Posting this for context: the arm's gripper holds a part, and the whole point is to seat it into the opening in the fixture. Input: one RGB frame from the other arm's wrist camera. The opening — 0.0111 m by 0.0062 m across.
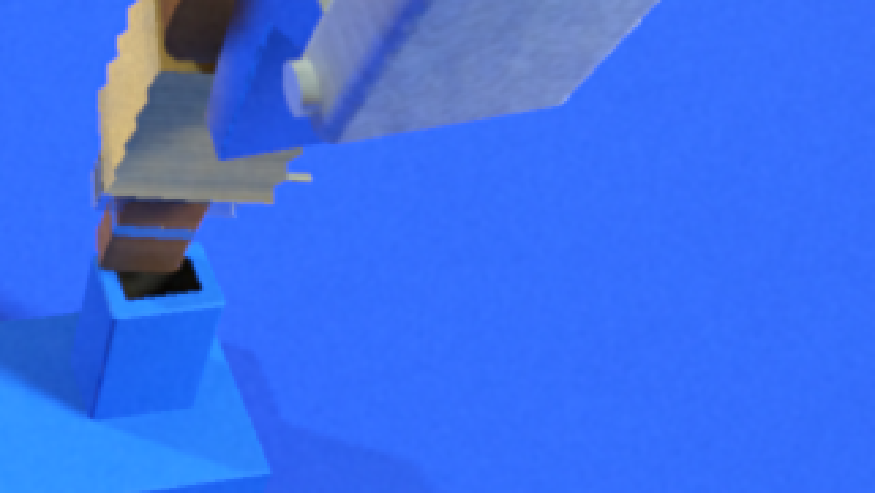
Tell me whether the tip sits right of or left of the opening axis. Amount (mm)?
Left, 4.0 mm
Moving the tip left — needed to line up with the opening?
No
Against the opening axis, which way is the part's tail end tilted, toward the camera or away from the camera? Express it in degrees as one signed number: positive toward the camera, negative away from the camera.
13
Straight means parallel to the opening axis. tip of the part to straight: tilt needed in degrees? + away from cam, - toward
-13°
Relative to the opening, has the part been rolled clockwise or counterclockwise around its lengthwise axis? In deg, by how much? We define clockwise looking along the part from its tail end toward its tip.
Clockwise, 11°
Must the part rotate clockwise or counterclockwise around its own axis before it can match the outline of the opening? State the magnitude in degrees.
Counterclockwise, 11°
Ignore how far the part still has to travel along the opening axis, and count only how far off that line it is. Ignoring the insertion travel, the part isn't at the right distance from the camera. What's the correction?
Bring it closer to the camera.
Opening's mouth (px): [158, 278]
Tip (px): [133, 257]
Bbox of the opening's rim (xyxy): [112, 255, 204, 301]
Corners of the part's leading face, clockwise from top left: [101, 240], [162, 243], [164, 274], [103, 270]
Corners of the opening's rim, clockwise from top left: [112, 265], [189, 255], [204, 291], [125, 301]
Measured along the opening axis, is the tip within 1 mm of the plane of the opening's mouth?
Yes
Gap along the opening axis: 0.8 mm
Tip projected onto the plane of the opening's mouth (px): [132, 260]
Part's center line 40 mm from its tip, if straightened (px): [181, 51]
